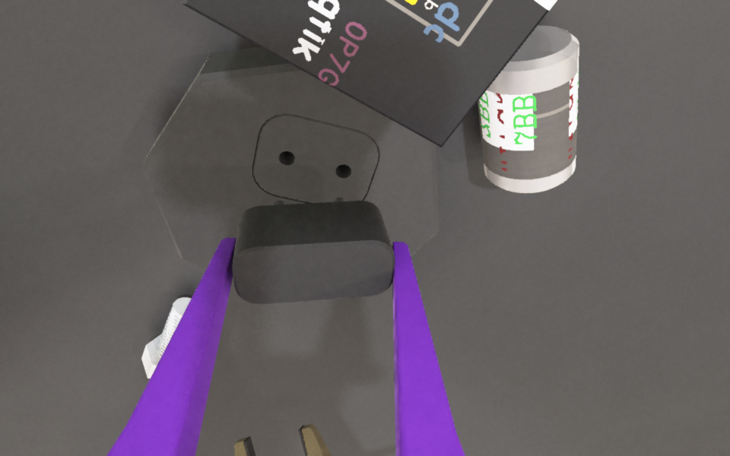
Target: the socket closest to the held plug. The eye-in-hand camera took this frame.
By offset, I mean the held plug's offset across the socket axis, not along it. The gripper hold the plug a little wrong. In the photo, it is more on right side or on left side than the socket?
Left side
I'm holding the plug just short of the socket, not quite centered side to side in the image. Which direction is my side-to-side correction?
Rightward.
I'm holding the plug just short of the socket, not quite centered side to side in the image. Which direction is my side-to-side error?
Leftward.
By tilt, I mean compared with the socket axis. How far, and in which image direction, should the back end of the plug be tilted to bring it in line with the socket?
4.8° to the left
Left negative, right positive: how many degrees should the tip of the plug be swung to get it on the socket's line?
4.8°
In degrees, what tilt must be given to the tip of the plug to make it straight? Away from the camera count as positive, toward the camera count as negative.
-9.2°
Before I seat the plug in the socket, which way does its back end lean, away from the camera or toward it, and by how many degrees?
Toward the camera, by 9.2 degrees.
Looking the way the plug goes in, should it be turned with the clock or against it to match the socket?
With it
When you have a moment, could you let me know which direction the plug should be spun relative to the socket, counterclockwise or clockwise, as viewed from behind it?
Clockwise
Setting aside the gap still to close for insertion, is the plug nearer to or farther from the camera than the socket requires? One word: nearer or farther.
farther
